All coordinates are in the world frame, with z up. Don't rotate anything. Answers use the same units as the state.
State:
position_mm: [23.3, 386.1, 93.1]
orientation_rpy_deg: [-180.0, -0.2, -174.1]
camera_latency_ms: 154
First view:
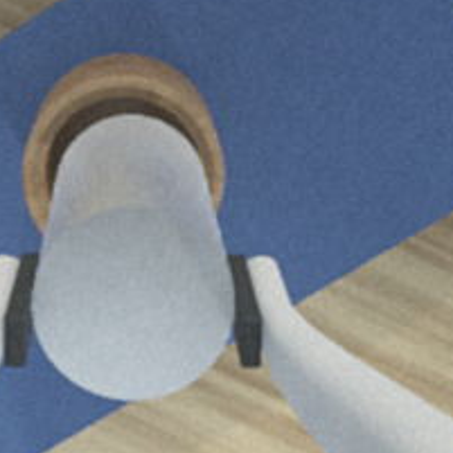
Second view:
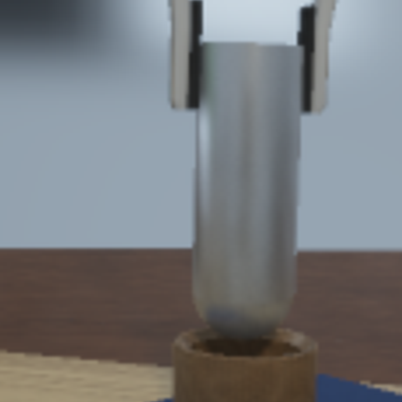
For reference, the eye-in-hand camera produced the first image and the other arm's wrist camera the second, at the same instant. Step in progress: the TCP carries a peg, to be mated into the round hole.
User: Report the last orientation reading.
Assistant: [-180.0, -0.2, -174.1]
